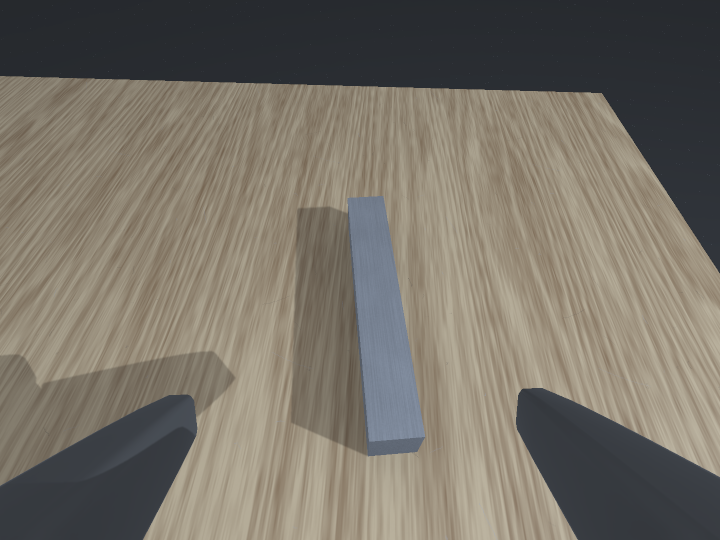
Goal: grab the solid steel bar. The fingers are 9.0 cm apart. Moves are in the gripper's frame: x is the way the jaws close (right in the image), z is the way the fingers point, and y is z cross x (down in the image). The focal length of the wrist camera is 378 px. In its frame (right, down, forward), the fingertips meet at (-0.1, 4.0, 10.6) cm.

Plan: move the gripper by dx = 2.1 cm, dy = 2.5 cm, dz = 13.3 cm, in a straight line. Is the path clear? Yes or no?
No

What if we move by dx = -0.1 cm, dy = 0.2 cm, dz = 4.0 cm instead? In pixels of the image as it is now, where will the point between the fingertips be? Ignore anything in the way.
(354, 355)

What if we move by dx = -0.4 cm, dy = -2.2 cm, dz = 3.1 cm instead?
(343, 304)

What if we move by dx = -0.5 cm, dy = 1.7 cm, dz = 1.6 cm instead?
(341, 428)

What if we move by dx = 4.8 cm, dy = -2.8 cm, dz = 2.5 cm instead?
(499, 290)

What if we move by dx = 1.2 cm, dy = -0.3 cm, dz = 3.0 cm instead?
(391, 354)

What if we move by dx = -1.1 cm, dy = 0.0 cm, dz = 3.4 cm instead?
(326, 357)

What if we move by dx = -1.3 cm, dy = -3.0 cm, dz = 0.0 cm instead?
(306, 310)
